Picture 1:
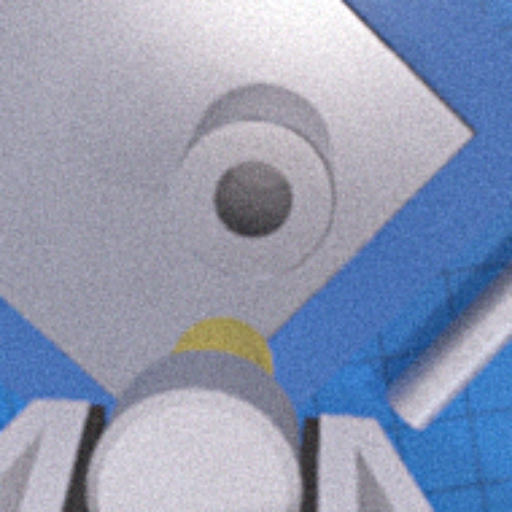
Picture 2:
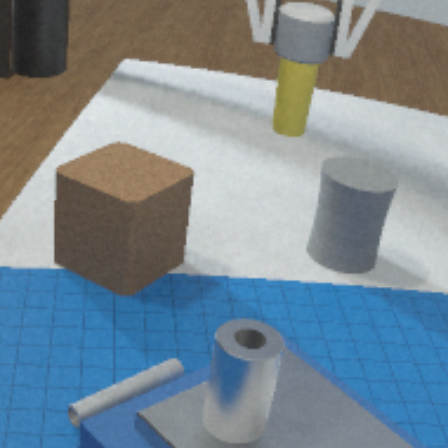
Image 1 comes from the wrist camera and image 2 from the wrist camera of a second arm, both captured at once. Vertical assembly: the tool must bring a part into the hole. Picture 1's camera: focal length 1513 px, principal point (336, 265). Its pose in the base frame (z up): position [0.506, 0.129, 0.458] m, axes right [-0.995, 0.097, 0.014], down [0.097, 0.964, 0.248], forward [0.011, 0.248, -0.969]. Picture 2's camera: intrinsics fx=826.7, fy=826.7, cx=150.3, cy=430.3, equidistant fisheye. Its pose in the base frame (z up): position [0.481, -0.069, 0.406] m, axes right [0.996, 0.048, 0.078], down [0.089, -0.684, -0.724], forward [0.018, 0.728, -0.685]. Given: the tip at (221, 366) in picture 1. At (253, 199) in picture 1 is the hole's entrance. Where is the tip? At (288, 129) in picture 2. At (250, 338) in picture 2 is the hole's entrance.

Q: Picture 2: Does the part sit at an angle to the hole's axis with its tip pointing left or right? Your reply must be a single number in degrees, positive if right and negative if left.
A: 0
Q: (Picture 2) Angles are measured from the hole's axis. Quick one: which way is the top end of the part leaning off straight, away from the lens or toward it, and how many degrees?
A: Toward the lens, 4°
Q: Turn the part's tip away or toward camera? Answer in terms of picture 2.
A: toward
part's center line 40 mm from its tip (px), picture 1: (193, 493)
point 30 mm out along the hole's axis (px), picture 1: (244, 244)
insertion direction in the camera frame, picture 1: [-0.01, -0.25, 0.97]
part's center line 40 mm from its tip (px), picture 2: (307, 11)
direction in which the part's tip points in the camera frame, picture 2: [-0.06, 0.68, 0.73]
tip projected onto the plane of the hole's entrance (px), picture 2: (249, 338)
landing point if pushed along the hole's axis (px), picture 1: (254, 198)
